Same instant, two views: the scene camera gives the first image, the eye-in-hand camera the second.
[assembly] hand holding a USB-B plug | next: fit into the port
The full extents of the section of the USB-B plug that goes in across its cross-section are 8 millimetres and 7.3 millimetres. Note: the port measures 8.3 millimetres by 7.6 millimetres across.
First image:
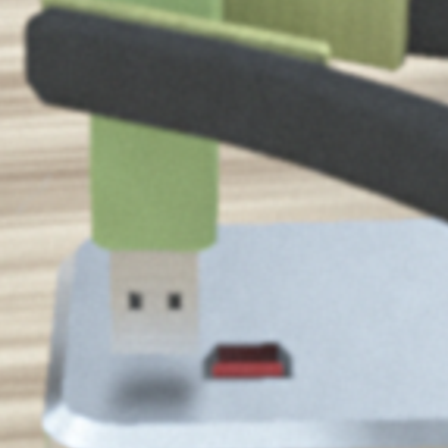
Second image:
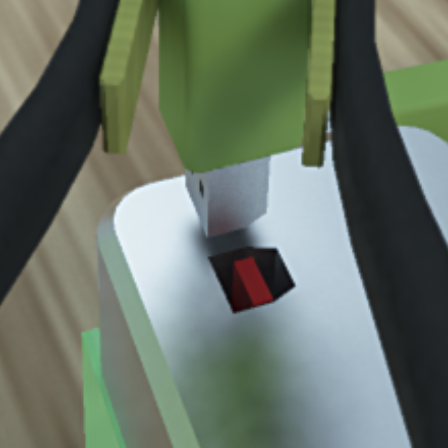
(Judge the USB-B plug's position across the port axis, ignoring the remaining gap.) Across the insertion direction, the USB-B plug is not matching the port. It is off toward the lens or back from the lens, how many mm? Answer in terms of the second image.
Back from the lens, 7.7 mm.
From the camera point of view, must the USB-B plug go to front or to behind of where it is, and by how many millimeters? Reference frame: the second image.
To front, 7.7 mm
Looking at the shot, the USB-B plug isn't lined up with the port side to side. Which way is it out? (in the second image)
Left
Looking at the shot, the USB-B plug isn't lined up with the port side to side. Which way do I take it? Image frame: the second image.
Right
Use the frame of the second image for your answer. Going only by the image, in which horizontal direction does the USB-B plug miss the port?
Leftward
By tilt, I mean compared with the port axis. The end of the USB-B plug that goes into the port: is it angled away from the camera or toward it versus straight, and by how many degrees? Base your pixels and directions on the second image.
Away from the camera, 3°
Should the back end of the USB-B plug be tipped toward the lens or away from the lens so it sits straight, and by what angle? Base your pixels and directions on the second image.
Away from the lens, 3°
